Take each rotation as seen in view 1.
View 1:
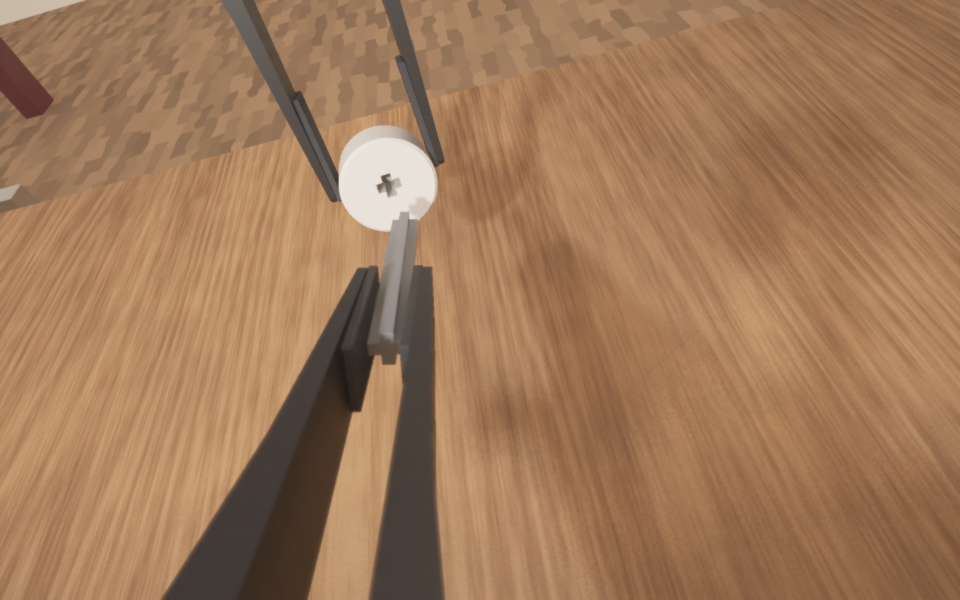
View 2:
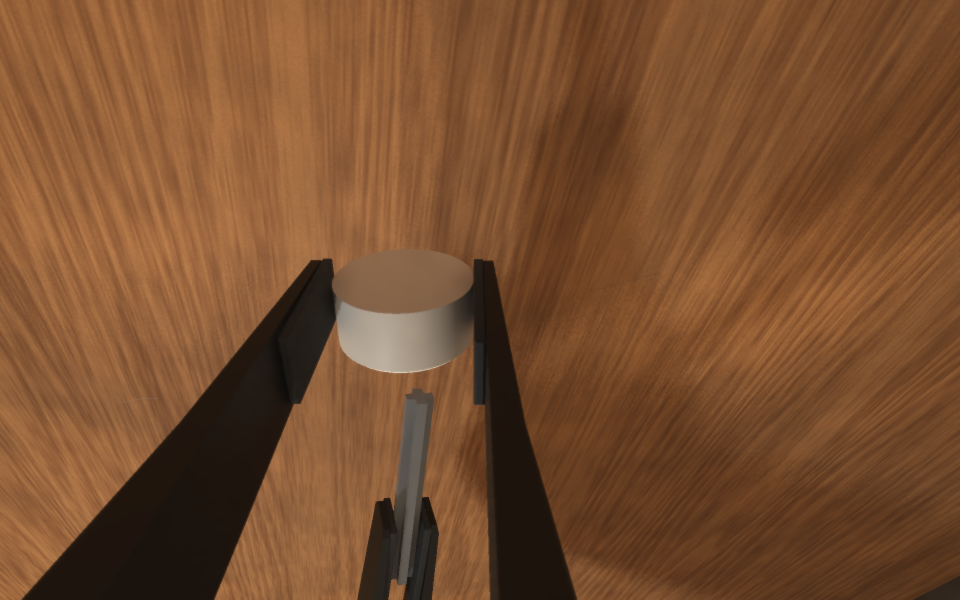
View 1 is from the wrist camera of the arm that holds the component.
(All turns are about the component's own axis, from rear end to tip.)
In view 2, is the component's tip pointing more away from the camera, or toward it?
toward

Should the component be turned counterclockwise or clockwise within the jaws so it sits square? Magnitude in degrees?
0 degrees
